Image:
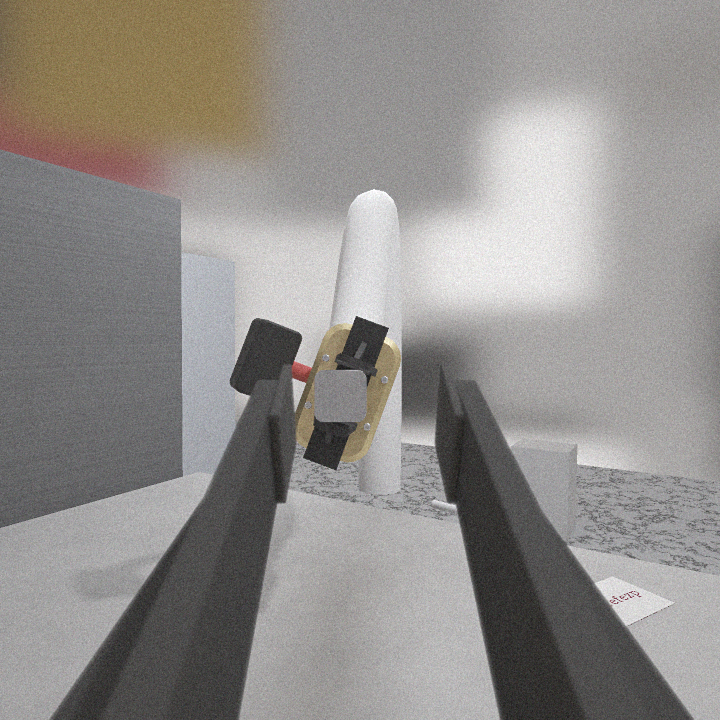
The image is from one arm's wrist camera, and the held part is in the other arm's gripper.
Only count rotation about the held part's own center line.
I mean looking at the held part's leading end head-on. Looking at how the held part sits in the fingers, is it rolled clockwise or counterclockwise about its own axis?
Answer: Counterclockwise

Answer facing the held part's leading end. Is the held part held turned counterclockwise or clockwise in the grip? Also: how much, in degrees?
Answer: Counterclockwise, 20°
